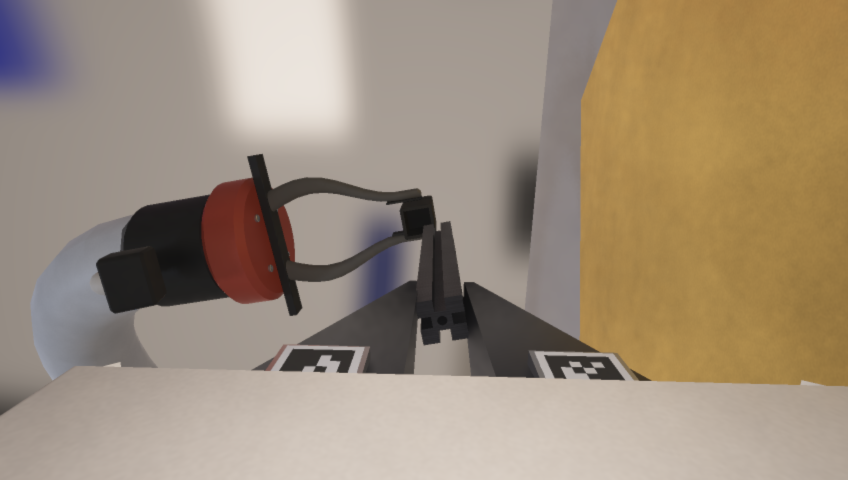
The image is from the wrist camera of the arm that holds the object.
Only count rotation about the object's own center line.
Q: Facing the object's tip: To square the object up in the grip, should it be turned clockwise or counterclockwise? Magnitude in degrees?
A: 11.8 deg counterclockwise
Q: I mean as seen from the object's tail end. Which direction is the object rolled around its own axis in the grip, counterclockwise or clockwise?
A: counterclockwise
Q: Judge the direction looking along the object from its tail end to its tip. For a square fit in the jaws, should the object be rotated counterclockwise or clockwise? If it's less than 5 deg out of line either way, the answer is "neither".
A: clockwise
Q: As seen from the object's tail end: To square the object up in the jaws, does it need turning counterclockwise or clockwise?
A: clockwise
